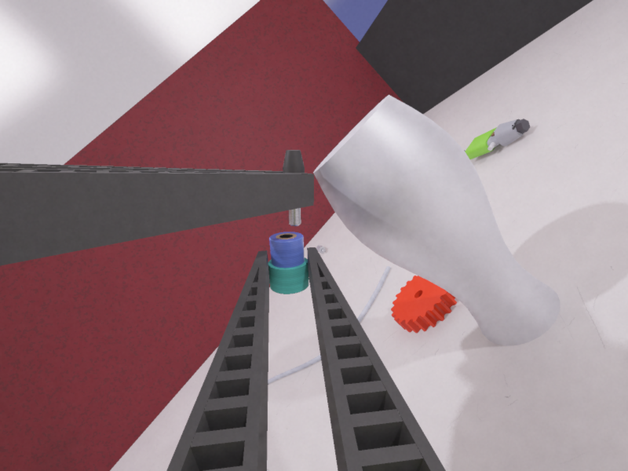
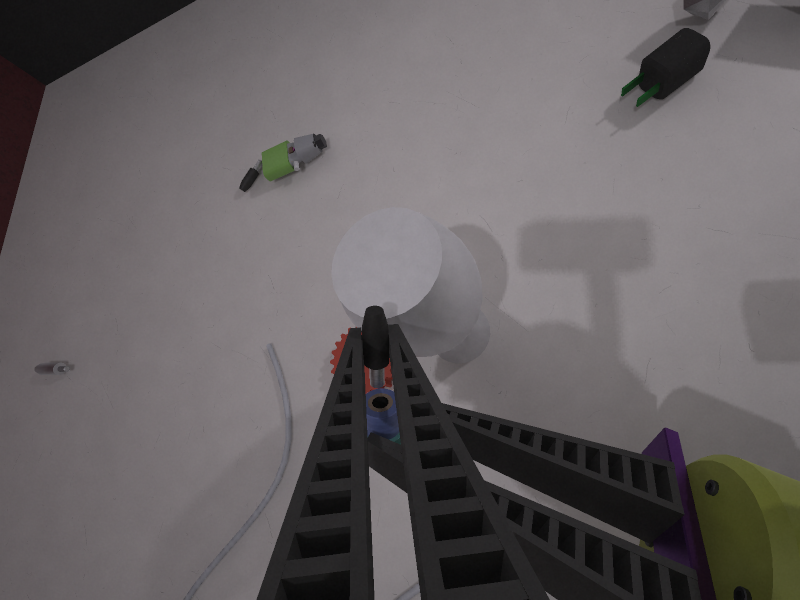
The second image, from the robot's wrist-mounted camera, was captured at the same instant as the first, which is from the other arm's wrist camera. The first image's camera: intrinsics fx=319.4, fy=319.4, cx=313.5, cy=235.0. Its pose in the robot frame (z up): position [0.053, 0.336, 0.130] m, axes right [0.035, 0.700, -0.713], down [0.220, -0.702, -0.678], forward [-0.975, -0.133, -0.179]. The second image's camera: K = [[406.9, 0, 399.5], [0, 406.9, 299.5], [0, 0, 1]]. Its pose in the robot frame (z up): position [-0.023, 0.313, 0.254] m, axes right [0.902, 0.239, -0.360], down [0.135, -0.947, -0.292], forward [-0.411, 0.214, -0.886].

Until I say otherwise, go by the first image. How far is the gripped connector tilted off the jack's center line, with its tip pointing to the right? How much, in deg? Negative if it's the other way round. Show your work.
Tip at (294, 225)
30 mm back along its center line: (293, 156)
If it were straight, that would be at (290, 156)
The difference has a component of 2.6 px to the right
At about 2.37 px/mm, that's 2.6 / 2.37 = 1.1 mm
Its tail end leans asin(1.1 / 30) = 2° that way, so its tip points to the left
=> -2
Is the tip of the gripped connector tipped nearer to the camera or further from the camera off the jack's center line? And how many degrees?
1 degree further
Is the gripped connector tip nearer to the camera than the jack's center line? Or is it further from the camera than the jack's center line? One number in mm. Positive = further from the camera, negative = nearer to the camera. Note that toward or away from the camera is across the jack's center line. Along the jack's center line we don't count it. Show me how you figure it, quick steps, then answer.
The first image: tip at (294, 225), jack at (286, 236)
The second image: tip at (377, 384), jack at (380, 402)
Let g be the gap along the axis, d the offset away from the first image's camera, and s the offset to the right in the first image
s ≈ 4.1 mm
In the first image it looks 4.8 mm out along the axis: 0.96 g + 0.29 d = 4.8
In the second image it looks -0.5 mm across the axis (right is positive): -0.88 d + 0.47 s = -0.5
Solving: g = 4.2 mm, d = 2.8 mm
=> 2.8
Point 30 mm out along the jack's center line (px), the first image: (281, 167)
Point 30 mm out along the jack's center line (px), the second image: (374, 337)
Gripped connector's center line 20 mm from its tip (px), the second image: (375, 341)
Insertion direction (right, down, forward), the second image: [0.04, 0.85, 0.53]
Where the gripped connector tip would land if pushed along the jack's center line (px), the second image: (378, 392)
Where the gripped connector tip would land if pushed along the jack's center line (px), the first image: (295, 233)
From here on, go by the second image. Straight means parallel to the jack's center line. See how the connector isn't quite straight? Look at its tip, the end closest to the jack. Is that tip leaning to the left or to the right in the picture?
Left
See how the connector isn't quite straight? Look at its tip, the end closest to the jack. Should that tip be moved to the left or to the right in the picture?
Right
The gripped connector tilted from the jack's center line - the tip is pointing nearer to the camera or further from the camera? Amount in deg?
1 degree nearer
